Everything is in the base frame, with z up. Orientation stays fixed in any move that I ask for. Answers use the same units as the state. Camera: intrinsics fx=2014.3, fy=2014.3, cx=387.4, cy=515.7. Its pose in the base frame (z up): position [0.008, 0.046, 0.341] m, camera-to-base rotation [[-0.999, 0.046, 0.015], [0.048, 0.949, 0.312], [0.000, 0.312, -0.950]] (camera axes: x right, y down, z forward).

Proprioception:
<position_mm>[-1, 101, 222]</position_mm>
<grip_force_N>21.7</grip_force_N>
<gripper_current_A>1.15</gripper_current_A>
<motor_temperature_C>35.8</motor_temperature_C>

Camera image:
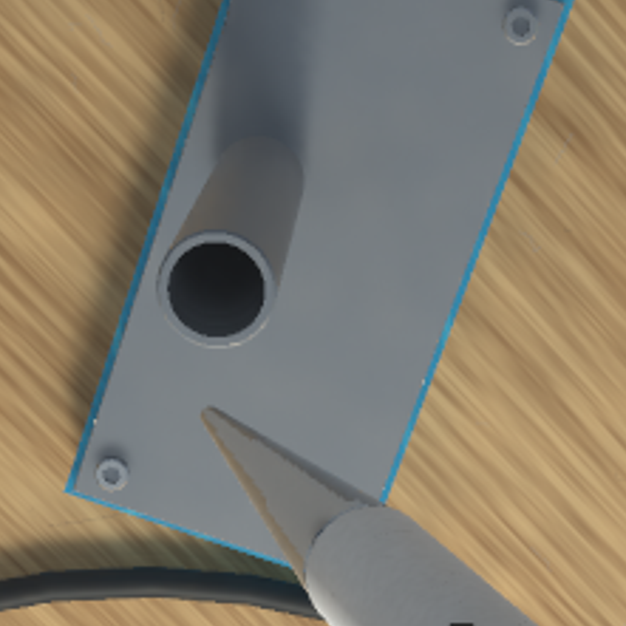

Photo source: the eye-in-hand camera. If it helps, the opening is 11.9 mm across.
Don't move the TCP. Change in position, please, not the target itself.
[0, 0, 0]
